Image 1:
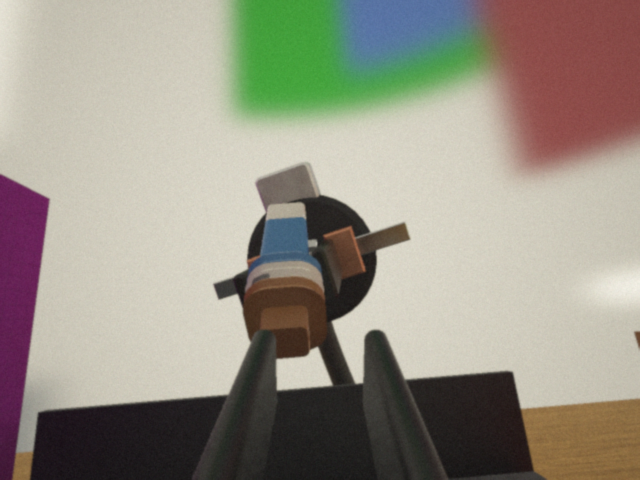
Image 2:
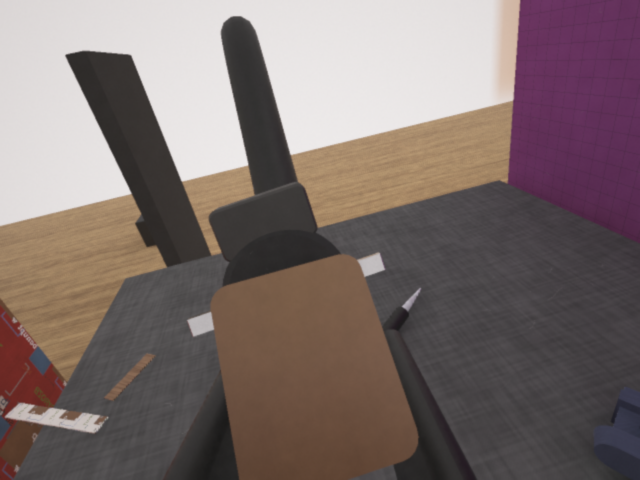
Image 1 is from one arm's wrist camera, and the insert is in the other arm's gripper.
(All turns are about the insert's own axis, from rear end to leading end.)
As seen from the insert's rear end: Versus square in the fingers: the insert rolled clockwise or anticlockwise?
anticlockwise
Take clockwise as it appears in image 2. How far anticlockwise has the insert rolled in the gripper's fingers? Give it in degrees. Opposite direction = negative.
16
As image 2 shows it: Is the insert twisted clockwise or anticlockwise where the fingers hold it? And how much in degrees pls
16° anticlockwise
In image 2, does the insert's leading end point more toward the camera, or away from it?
away
